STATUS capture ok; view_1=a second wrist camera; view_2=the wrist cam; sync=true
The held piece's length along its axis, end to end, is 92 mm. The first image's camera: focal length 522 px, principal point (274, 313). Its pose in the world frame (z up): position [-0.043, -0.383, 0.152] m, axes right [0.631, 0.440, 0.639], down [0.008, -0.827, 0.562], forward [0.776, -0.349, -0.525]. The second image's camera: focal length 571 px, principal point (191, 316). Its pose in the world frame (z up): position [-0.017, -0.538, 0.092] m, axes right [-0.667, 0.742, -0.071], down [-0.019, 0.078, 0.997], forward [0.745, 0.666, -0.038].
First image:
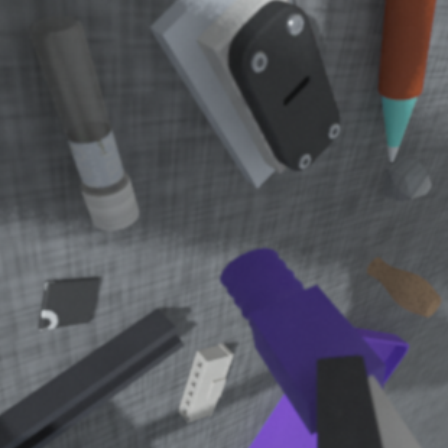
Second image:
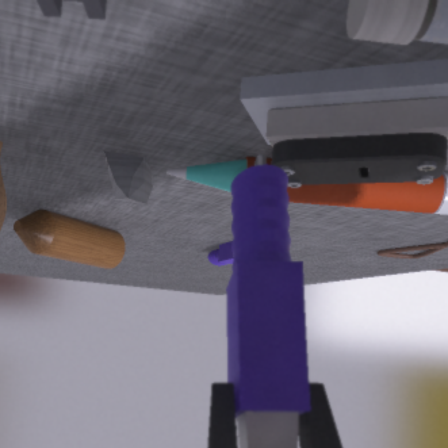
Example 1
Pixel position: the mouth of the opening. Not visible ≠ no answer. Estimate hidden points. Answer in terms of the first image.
(297, 91)
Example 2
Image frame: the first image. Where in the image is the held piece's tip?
(242, 258)
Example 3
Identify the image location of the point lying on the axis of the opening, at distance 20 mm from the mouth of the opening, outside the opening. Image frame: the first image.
(344, 115)
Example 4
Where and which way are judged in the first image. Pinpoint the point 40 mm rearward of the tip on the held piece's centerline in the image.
(302, 340)
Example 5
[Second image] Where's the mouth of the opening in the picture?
(364, 173)
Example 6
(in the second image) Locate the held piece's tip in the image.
(258, 165)
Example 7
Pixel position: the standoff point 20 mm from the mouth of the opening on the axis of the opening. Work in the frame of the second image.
(360, 235)
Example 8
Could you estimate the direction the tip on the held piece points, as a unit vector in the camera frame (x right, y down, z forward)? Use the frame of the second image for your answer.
[0.00, -0.97, 0.25]
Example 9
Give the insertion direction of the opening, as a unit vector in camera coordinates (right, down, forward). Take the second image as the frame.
[0.07, -1.00, 0.04]
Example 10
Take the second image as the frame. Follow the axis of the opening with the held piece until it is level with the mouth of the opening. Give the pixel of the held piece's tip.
(261, 121)
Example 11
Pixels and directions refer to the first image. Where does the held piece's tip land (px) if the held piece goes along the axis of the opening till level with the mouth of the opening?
(222, 241)
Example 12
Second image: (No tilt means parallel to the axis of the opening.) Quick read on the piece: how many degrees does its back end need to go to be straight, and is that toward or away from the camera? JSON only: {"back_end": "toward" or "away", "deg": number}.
{"back_end": "away", "deg": 11.6}
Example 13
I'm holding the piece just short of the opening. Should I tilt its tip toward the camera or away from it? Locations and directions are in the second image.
Toward the camera.
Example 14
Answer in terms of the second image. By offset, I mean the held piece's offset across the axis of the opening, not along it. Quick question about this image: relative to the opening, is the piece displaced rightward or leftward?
It's displaced leftward.
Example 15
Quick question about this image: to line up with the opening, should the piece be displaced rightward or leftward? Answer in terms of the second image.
It should be displaced rightward.
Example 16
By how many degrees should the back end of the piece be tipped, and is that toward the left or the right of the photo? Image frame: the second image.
6.3°, toward the left.
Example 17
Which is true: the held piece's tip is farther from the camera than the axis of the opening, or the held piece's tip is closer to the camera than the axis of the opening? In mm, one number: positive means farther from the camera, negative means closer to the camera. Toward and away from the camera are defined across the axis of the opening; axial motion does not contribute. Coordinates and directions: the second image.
-43.1
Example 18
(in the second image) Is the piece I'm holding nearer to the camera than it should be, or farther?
It's nearer than it should be.
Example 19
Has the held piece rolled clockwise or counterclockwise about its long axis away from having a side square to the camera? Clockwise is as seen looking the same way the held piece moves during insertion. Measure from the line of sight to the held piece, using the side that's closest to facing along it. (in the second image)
Clockwise
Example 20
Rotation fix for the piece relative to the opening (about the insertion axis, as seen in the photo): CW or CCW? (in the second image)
CCW
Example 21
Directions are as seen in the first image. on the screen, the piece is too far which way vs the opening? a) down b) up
a
